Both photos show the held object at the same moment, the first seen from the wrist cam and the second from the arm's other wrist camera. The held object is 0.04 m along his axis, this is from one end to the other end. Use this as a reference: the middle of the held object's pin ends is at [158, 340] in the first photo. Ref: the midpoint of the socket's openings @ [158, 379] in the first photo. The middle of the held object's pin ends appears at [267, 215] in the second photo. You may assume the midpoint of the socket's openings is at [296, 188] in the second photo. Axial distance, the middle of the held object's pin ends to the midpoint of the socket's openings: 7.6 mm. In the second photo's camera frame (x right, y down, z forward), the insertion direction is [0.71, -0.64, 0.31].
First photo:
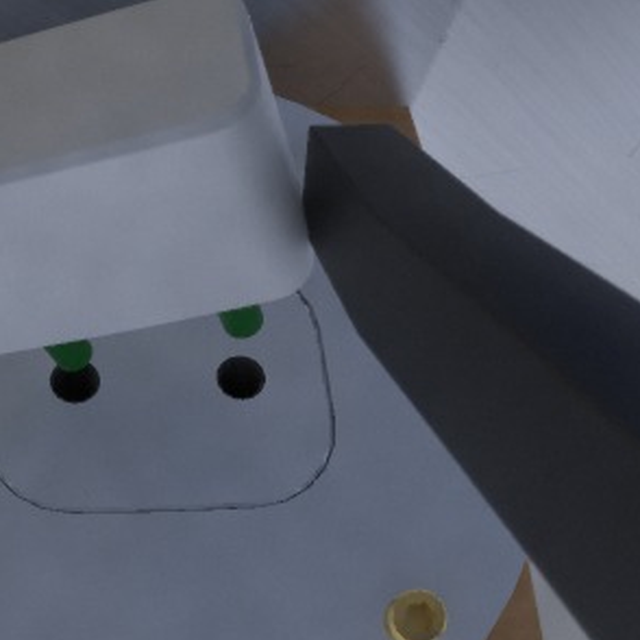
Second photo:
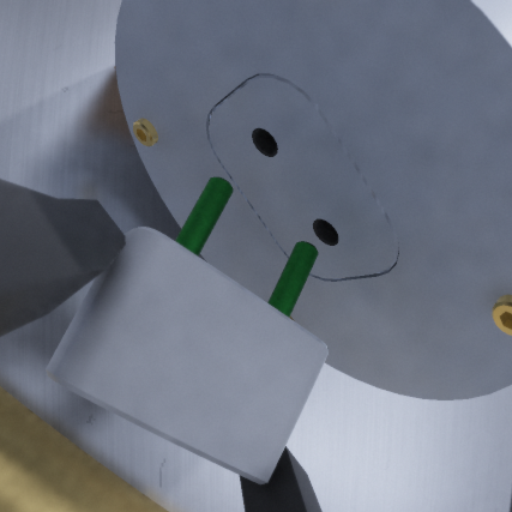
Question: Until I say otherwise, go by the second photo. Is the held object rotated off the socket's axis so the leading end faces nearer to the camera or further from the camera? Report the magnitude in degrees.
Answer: Nearer, 5 deg
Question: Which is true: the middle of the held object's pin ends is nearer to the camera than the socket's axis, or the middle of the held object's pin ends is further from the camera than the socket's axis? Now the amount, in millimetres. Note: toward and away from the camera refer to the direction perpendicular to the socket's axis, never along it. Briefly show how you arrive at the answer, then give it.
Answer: The second photo: leading end at [267, 215], socket at [296, 188]
The first photo: leading end at [158, 340], socket at [158, 379]
Let g be the gap along the axis, d the offset away from the second photo's camera, and s the offset downward in the second photo
s ≈ 0.4 mm
In the second photo it looks 6.7 mm out along the axis: 0.8 g + 0.59 d = 6.7
In the first photo it looks 4.2 mm out along the axis: 0.45 g + 0.82 d - 0.36 s = 4.2
Solving: g = 7.5 mm, d = 1.2 mm
Answer: Further, 1.2 mm
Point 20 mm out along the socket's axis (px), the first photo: [175, 287]
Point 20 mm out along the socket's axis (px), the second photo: [217, 255]
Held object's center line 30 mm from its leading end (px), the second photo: [185, 376]
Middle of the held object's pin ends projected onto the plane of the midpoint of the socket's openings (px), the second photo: [294, 192]
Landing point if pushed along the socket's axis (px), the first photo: [153, 372]
